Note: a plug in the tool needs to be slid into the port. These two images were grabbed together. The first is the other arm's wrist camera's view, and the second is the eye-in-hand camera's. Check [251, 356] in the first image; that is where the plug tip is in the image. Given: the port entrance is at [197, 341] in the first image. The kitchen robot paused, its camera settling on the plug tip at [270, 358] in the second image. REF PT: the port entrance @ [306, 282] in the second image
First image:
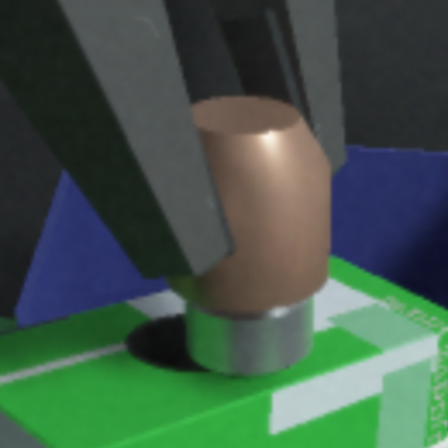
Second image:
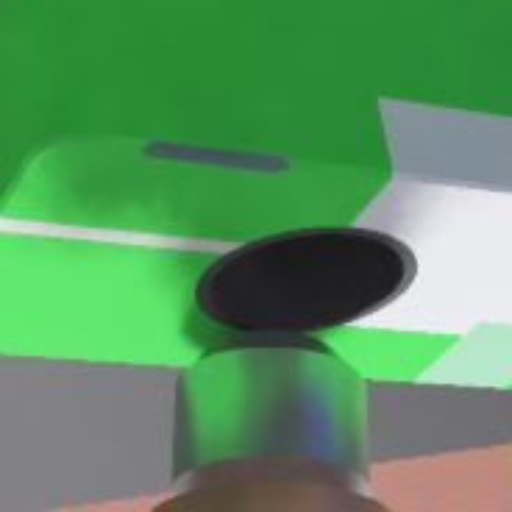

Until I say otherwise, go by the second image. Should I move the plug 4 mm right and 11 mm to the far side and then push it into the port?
No. That move goes the wrong way. Tilt the plug's tail end 7° right, pivoting on its tip. Shift the plug 4 mm right and 11 mm to the near side. Then guide it straight in.
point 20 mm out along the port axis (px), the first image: [200, 216]
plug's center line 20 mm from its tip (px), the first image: [247, 233]
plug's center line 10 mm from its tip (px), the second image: [271, 476]
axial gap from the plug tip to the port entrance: 2 mm
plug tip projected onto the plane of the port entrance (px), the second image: [267, 339]
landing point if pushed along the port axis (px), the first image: [251, 367]
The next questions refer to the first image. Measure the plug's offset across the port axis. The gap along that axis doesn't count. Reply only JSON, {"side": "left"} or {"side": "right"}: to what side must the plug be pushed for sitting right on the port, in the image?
{"side": "left"}
